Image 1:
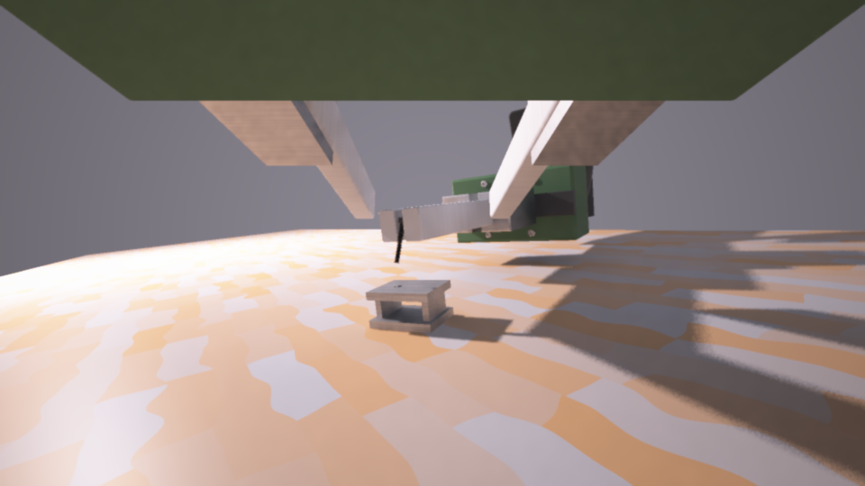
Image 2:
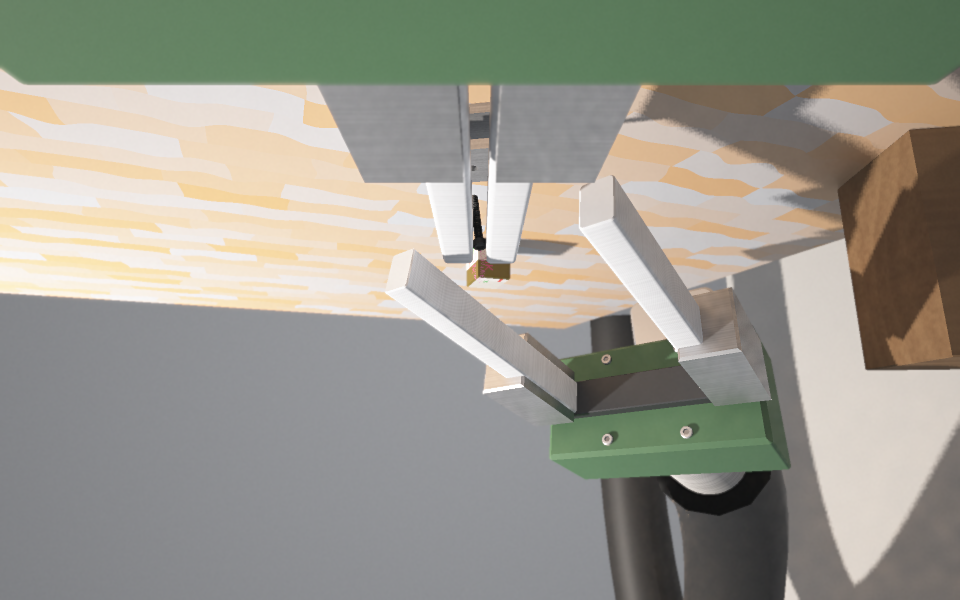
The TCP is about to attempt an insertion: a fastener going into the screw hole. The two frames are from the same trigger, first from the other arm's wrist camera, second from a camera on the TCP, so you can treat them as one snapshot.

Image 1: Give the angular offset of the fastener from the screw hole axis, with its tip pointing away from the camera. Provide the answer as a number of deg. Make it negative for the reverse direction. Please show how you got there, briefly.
If it were straight, the fastener would be seen about 81° from end-on
It's seen about 89° from end-on
Its tail end leans 89 - 81 = 8° away from the camera, so its tip points towards the camera
Final answer: -8

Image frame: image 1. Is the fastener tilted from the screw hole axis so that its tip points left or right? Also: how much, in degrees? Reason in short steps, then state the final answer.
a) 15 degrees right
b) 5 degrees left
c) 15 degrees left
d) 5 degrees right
Tip at [396, 263]
10 mm back along its center line: [399, 241]
If it were straight, that would be at [394, 241]
The difference has a component of 5.7 px right
At about 2.17 px/mm, that's 5.7 / 2.17 = 2.6 mm
Its tail end leans asin(2.6 / 10) = 15° that way, so its tip points left
Final answer: c

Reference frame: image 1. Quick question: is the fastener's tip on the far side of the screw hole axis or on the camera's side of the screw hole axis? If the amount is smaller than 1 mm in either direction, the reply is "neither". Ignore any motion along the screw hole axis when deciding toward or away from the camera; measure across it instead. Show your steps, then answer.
Image 1: tip at [396, 263], screw hole at [398, 286]
Image 2: tip at [473, 197], screw hole at [472, 168]
Let g be the gap along the axis, d the offset away from image 1's camera, and s the offset to the right in image 1
s ≈ 0.6 mm
In image 1 it looks 10.7 mm out along the axis: 0.98 g + 0.22 d = 10.7
In image 2 it looks 0.6 mm across the axis (right is positive): -0.68 d + 0.73 s = 0.6
Solving: g = 11.0 mm, d = -0.2 mm
Final answer: neither

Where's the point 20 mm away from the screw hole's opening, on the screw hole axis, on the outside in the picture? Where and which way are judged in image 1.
[393, 244]

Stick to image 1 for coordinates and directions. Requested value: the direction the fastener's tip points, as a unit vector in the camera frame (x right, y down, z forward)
[-0.15, 0.99, -0.06]

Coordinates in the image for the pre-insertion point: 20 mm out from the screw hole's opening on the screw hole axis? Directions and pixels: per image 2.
[472, 221]

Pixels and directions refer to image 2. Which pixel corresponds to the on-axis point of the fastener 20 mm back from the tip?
[479, 244]

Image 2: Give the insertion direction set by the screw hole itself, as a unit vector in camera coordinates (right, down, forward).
[0.00, -0.98, 0.22]

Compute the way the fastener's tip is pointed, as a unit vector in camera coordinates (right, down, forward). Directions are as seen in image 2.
[-0.10, -0.87, 0.48]

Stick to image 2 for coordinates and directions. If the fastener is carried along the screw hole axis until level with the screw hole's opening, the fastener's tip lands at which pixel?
[473, 168]

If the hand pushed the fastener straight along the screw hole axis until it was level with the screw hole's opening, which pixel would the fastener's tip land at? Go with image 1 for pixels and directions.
[399, 286]

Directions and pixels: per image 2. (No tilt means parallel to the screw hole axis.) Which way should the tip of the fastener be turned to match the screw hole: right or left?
Right
